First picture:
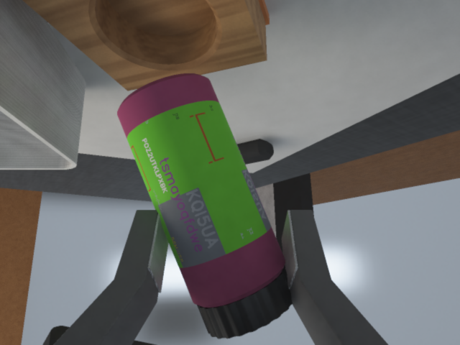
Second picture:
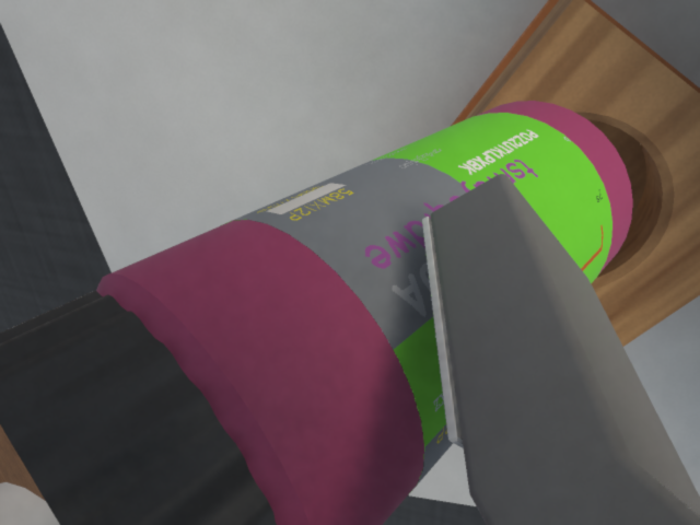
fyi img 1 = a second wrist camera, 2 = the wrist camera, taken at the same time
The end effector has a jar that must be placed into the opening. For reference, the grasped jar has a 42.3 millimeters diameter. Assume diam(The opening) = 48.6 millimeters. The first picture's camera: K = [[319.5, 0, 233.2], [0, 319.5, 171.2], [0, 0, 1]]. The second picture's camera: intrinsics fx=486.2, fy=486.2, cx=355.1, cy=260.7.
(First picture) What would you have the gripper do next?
Tilt the jar's rear end 26 deg left and 10 deg to the near side, pivoting on its leading end. Move the jar 4.8 mm left and 15.2 mm to the near side. Then push it straight in.
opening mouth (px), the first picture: [158, 30]
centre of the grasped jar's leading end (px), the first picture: [163, 95]
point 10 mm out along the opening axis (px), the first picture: [156, 50]
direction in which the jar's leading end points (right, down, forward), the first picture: [-0.39, -0.92, 0.04]
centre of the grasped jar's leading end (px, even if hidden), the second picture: [530, 197]
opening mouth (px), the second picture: [559, 212]
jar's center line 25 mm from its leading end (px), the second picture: [470, 240]
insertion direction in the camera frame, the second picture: [0.26, -0.50, 0.83]
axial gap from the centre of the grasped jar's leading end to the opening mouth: 20.9 mm
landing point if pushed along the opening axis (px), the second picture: [527, 165]
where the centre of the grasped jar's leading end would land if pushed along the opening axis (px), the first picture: [167, 56]
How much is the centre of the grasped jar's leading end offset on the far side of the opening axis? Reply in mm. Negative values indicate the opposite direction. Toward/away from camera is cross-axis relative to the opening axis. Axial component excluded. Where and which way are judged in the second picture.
-14.8
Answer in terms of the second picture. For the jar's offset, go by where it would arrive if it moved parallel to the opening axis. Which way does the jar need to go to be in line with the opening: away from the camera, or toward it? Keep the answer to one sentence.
It needs to go away from the camera.
